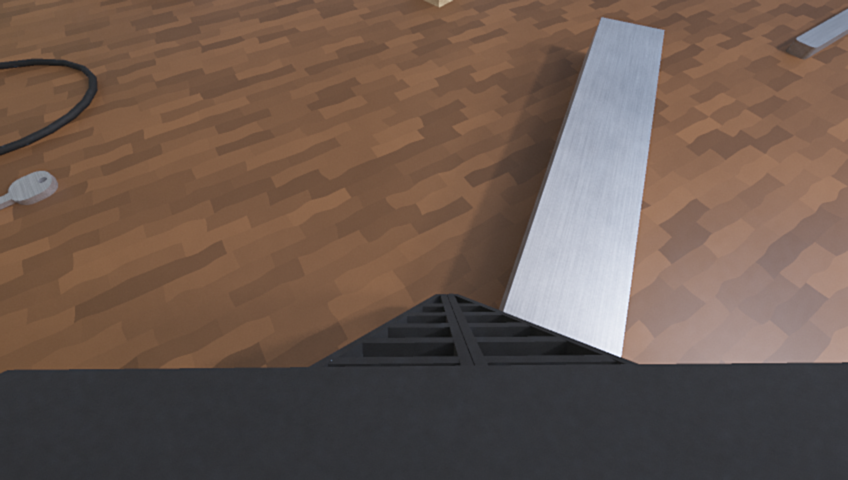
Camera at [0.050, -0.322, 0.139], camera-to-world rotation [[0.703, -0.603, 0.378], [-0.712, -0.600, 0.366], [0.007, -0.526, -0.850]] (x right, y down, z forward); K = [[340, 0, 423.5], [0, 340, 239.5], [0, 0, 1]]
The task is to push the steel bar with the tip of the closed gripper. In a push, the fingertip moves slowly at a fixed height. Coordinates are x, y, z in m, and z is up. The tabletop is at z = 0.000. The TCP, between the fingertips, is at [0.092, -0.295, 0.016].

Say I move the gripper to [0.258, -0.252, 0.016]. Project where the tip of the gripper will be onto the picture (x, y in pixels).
[579, 74]

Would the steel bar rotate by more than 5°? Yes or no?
No
